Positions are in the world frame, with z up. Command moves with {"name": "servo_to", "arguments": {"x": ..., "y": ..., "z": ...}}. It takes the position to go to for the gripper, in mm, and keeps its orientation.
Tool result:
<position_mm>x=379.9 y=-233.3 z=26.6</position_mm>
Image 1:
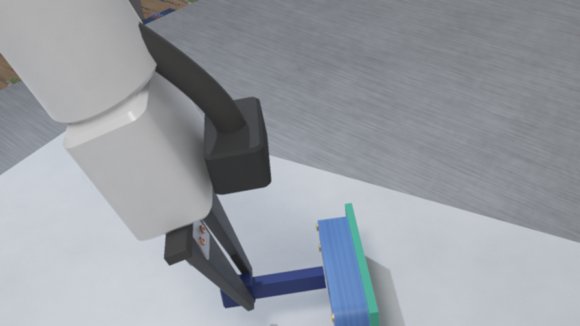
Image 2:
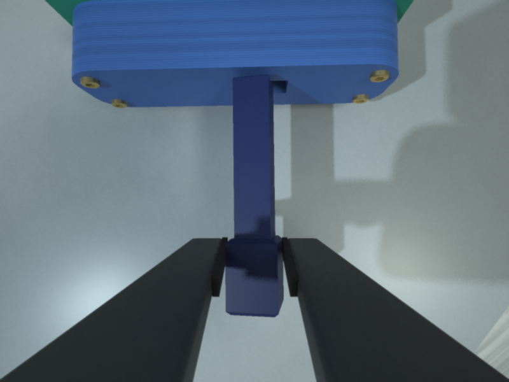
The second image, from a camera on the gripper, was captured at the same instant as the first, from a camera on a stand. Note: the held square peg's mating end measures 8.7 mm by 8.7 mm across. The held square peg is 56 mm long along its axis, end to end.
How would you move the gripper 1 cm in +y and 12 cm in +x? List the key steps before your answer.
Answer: Now at x=379.9 y=-233.3 z=26.6
Move by x=120.0 y=10.0 z=0.0
x: 379.9 + 120.0 = 499.9
y: -233.3 + 10.0 = -223.3
z: 26.6 + 0.0 = 26.6
Answer: {"name": "servo_to", "arguments": {"x": 499.9, "y": -223.3, "z": 26.6}}
